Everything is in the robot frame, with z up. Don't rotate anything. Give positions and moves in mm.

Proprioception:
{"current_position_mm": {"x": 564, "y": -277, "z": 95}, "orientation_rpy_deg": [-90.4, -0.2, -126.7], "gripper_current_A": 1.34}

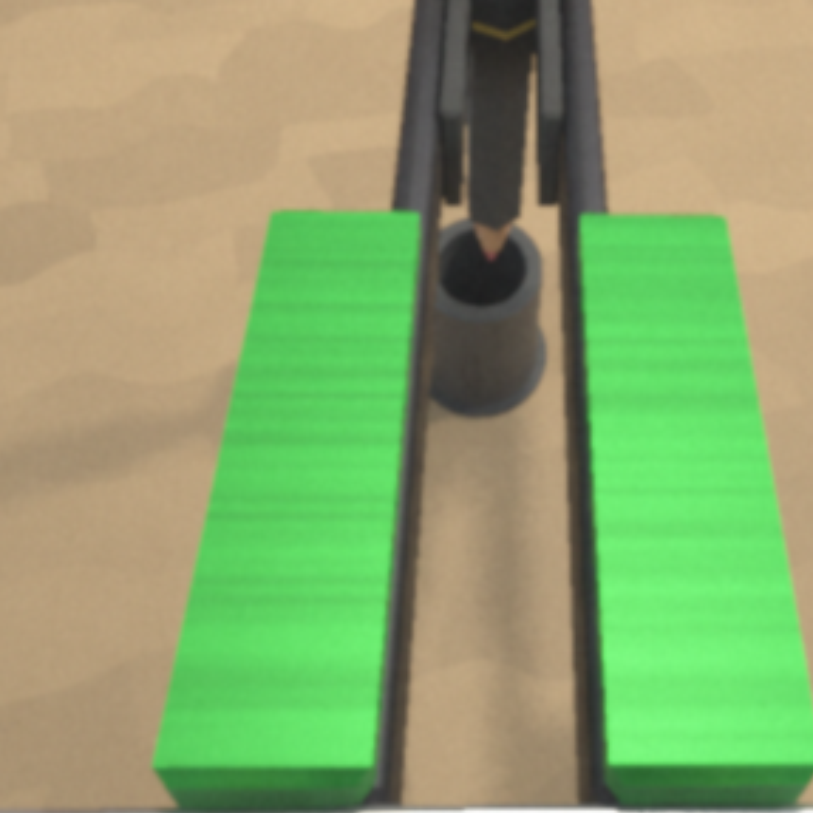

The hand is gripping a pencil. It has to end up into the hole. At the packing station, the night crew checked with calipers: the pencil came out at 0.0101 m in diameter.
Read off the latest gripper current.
1.34 A

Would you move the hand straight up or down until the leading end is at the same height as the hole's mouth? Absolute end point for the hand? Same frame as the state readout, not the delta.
{"x": 564, "y": -277, "z": 93}
